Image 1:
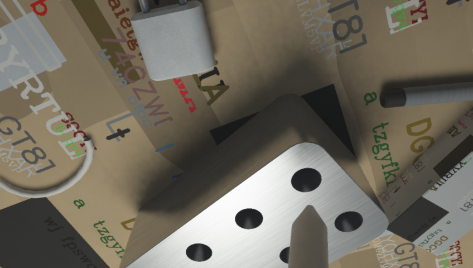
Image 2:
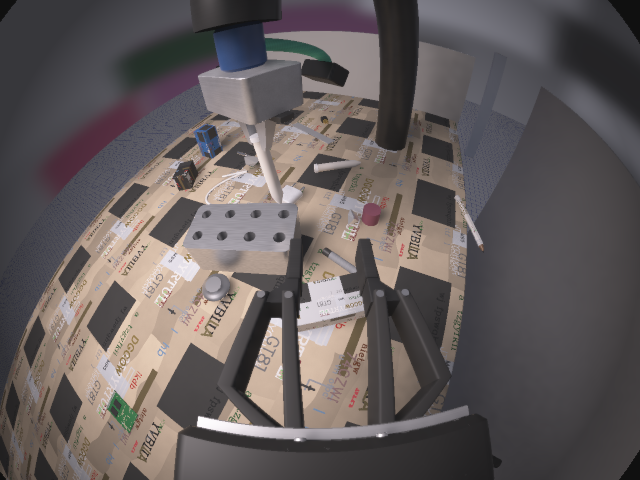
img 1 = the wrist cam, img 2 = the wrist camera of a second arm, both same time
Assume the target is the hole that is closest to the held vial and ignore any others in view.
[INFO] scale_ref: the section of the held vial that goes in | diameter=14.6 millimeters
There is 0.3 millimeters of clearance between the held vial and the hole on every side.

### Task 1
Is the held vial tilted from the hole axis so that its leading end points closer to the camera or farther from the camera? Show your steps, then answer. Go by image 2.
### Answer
If it were straight, the held vial would be seen about 47° from end-on
It's seen about 57° from end-on
Its rear end leans 57 - 47 = 10° farther from the camera, so its leading end points closer to the camera
Answer: Closer

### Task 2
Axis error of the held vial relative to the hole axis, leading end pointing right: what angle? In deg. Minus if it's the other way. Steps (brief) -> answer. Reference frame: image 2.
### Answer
Leading end at (280, 203)
50 mm back along its center line: (268, 168)
If it were straight, that would be at (274, 170)
The difference has a component of 5.1 px left
At about 0.91 px/mm, that's 5.1 / 0.91 = 5.6 mm
Its rear end leans asin(5.6 / 50) = 6° that way, so its leading end points right
Answer: +6

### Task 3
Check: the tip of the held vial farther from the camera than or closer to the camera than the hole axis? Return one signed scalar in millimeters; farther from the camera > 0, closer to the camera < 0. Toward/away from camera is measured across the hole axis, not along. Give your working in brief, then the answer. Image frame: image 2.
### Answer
Image 2: leading end at (280, 203), hole at (283, 214)
Image 1: leading end at (309, 207), hole at (306, 180)
Let g be the gap along the axis, d the offset away from image 2's camera, and s the offset to the right in image 2
s ≈ -1.6 mm
In image 2 it looks 14.0 mm out along the axis: 0.69 g + 0.72 d = 14.0
In image 1 it looks 12.1 mm out along the axis: 0.63 g - 0.59 d - 0.51 s = 12.1
Solving: g = 19.0 mm, d = 1.2 mm
Answer: +1.2
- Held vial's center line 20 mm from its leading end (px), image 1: (308, 242)
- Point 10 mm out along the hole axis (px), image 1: (310, 193)
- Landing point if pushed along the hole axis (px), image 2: (282, 213)
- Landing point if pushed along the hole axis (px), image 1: (302, 181)
